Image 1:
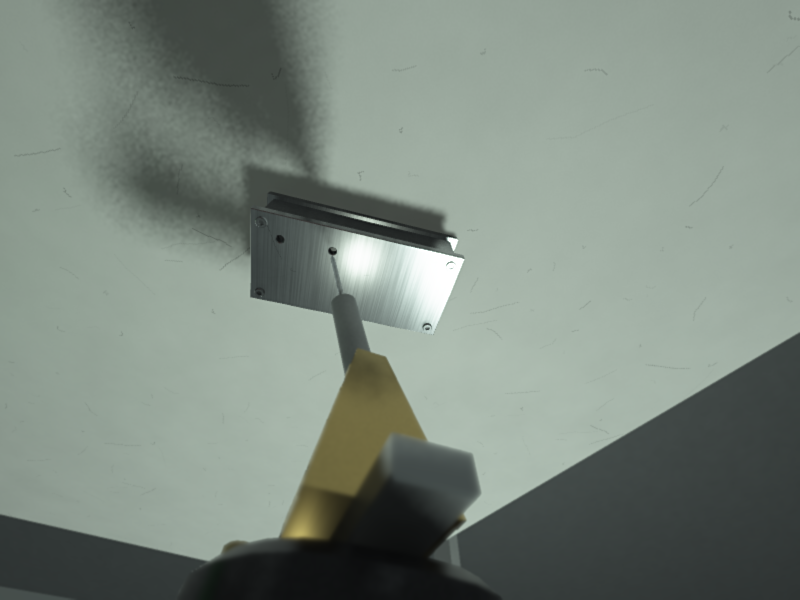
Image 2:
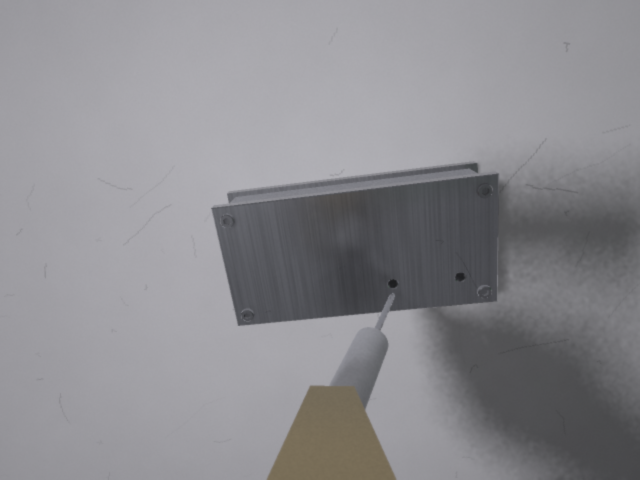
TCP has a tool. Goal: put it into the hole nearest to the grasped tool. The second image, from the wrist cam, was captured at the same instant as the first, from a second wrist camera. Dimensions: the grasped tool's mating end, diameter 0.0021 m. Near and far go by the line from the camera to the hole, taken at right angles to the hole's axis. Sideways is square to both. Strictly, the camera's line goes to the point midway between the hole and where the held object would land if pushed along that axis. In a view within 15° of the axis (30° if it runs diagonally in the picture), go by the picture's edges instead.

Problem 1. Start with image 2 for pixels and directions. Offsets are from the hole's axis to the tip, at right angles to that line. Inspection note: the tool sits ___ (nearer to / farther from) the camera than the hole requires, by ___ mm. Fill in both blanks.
Farther from, 0.7 mm
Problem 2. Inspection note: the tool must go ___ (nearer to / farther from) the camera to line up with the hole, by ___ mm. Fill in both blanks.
Nearer to, 0.7 mm
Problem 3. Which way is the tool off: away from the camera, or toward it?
away
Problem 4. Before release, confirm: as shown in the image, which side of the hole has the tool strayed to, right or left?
Left
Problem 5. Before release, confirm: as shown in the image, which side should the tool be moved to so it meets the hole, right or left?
Right
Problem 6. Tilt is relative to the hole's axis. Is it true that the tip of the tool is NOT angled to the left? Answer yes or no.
yes
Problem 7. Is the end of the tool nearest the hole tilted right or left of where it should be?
right
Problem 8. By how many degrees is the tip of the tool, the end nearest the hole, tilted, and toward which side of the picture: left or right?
17° to the right
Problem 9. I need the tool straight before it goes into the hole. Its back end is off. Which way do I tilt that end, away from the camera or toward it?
Away from the camera.
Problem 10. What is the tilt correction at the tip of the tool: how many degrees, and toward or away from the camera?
7° toward the camera
